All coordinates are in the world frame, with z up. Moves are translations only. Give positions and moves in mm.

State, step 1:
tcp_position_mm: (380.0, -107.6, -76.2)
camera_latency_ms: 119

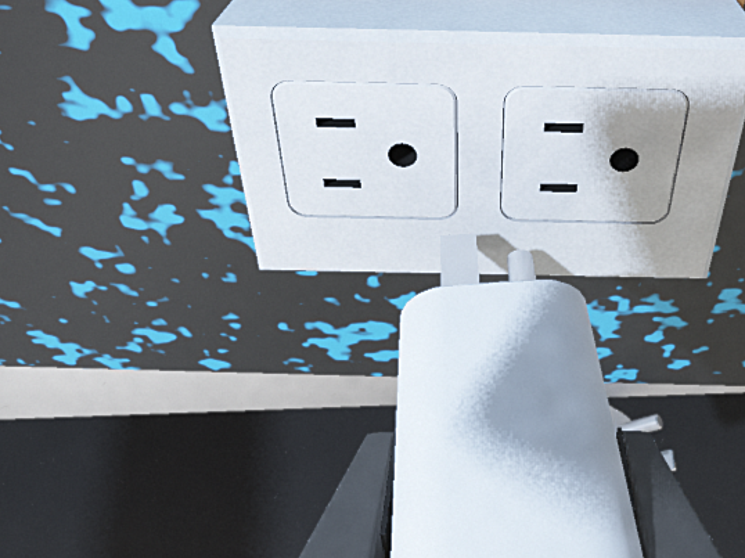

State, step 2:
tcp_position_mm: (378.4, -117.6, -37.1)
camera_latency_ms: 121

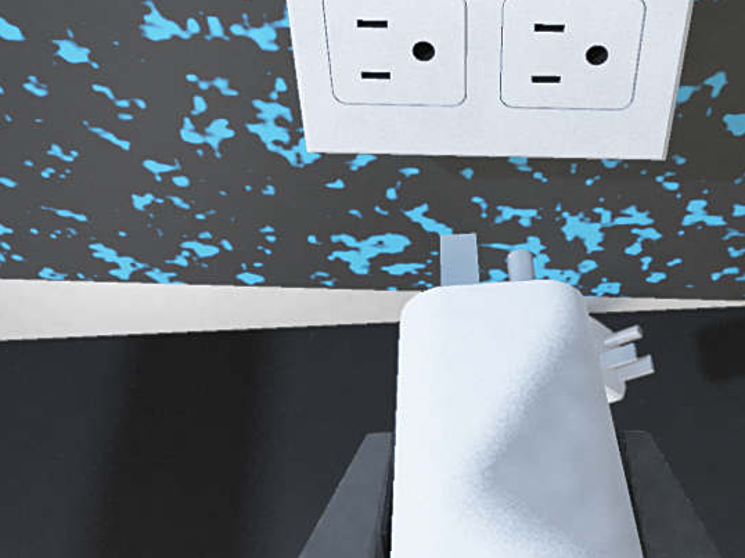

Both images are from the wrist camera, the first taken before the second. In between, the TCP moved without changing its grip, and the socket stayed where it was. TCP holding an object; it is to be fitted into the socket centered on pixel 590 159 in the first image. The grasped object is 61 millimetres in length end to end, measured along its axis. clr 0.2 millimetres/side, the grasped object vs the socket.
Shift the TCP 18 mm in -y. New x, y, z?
(378.4, -135.6, -37.1)
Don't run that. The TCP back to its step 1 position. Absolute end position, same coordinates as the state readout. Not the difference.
(380.0, -107.6, -76.2)
